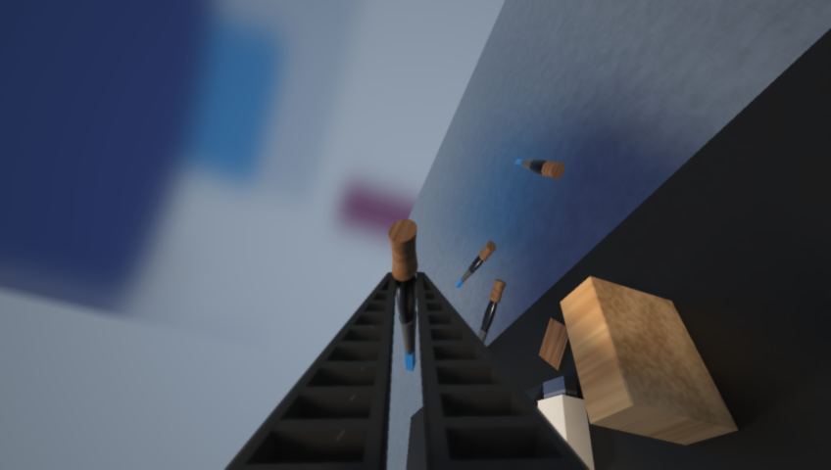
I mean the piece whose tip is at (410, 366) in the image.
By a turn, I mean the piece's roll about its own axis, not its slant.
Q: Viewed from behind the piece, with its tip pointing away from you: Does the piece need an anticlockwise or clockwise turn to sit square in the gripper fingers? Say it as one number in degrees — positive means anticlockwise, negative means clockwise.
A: 16.9
